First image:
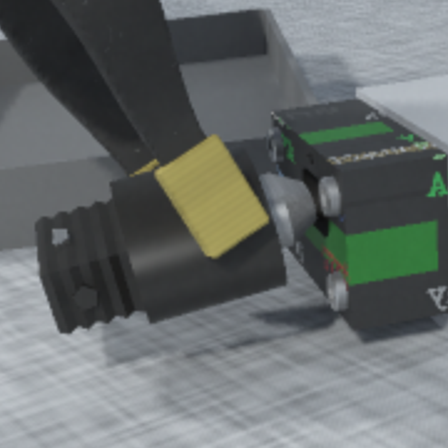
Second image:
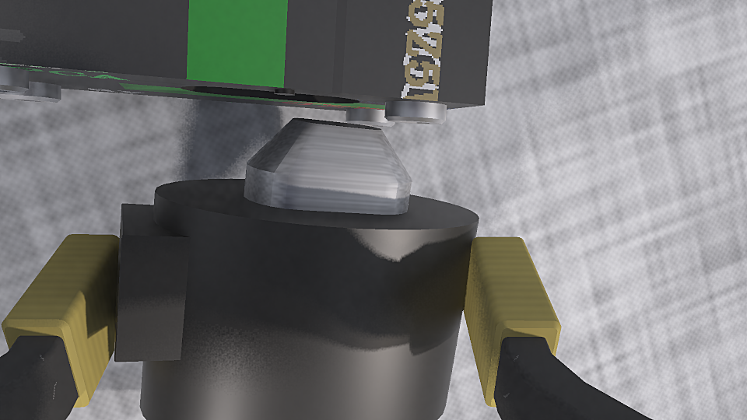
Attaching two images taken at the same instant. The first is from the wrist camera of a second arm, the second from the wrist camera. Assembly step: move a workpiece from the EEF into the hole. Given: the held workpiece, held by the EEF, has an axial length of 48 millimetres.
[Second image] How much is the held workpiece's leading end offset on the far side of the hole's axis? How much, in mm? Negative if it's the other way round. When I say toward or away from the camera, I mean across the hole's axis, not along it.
-1.2

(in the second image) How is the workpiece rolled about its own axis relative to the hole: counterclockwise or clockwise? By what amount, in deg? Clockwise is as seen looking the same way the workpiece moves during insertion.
clockwise, 5 deg

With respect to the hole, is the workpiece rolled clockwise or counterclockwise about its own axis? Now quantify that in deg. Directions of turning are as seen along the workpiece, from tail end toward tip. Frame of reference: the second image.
clockwise, 5 deg

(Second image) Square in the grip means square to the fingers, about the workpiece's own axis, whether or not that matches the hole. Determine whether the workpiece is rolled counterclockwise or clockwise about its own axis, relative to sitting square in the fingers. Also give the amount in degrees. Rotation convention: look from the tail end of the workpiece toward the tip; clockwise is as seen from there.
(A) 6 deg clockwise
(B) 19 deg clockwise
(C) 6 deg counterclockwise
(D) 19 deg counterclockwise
B

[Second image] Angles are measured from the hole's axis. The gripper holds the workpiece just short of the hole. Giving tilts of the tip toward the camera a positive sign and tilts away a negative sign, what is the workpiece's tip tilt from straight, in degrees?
+7°

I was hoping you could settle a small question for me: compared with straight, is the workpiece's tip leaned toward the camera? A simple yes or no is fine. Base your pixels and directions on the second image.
Yes

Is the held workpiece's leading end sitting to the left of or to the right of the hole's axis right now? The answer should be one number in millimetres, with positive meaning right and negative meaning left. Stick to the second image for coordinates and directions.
7.2

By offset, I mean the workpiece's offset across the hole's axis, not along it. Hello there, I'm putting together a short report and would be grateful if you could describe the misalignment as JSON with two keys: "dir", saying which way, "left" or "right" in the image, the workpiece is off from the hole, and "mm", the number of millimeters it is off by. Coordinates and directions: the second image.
{"dir": "right", "mm": 7.2}
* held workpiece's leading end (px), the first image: (309, 200)
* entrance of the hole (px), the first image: (315, 202)
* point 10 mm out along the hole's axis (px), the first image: (262, 211)
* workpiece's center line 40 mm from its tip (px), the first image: (90, 263)
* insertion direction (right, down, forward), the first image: [0.97, -0.18, 0.13]
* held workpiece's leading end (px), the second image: (337, 123)
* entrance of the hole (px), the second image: (273, 95)
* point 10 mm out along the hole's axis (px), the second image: (268, 186)
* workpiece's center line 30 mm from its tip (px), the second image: (305, 375)
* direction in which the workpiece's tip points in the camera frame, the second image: [0.14, -0.97, -0.21]
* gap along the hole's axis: 2.7 mm
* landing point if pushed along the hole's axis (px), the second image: (339, 99)
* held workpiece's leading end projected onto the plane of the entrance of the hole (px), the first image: (323, 198)

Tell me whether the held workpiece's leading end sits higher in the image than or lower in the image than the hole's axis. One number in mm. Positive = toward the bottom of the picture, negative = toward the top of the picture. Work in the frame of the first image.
-0.4

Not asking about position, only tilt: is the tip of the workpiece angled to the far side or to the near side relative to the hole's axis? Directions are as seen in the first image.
near side

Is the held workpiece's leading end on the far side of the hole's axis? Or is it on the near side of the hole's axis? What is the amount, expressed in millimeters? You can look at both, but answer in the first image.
near side, 7.3 mm

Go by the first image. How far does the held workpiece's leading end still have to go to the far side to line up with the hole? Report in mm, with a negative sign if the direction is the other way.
7.3
